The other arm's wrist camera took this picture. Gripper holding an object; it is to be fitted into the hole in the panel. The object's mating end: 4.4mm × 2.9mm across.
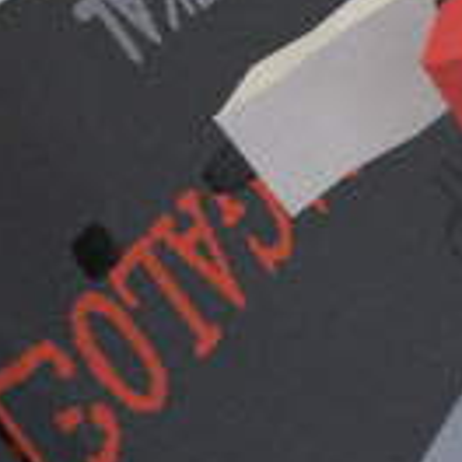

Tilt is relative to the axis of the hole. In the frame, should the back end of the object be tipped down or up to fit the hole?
down
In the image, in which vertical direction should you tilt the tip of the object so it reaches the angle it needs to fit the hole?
Up
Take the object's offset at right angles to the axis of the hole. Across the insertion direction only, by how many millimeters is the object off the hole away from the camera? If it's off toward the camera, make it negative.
+1.1 mm
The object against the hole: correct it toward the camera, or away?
toward the camera
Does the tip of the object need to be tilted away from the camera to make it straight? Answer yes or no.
yes
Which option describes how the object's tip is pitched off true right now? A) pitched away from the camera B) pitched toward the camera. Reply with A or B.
B
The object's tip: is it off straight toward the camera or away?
Toward, by 11°.
